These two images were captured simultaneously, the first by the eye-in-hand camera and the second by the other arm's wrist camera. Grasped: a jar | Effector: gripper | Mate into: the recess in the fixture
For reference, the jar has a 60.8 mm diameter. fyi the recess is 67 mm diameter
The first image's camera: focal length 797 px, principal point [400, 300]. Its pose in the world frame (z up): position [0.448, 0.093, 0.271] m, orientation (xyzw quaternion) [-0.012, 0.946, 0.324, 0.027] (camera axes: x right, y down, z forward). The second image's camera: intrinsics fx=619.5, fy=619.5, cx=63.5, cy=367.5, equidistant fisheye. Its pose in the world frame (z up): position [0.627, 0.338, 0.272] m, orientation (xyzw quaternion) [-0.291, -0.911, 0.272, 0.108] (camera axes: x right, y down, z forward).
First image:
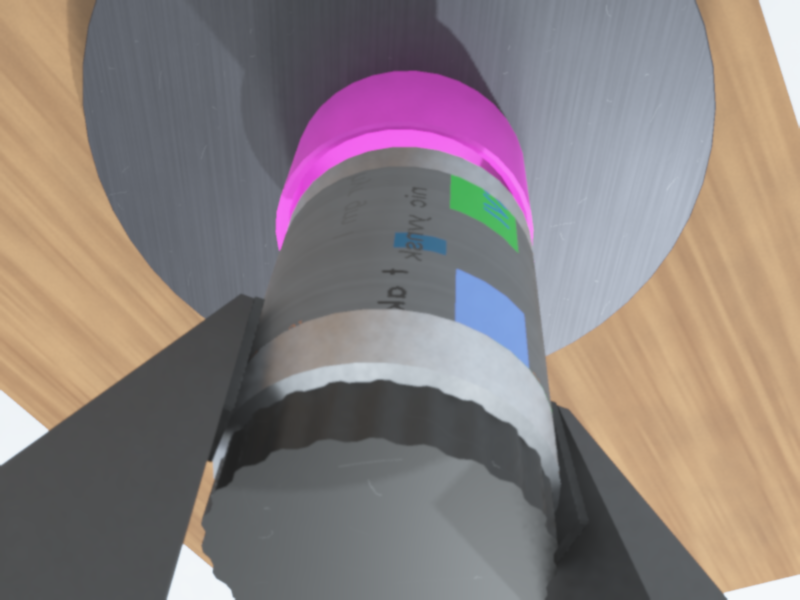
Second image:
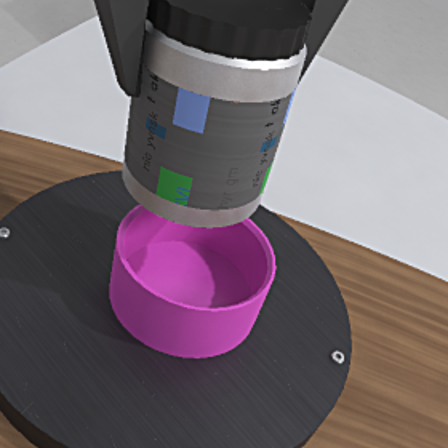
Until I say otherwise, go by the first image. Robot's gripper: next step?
Move the jar 14.0 mm away from the camera. Then guide it straight in.
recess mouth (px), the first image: [403, 240]
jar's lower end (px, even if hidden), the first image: [408, 253]
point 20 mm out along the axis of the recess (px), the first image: [399, 281]
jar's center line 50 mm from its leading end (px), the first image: [394, 394]
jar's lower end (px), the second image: [191, 183]
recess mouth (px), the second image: [197, 247]
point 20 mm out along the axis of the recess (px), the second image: [206, 214]
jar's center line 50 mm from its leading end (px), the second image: [213, 84]
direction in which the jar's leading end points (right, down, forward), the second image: [-0.03, 0.56, 0.83]
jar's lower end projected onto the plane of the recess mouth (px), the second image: [181, 227]
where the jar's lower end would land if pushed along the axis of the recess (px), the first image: [413, 198]

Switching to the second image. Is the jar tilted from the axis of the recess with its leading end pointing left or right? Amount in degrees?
0 deg

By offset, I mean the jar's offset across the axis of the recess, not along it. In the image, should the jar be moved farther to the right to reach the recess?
Yes
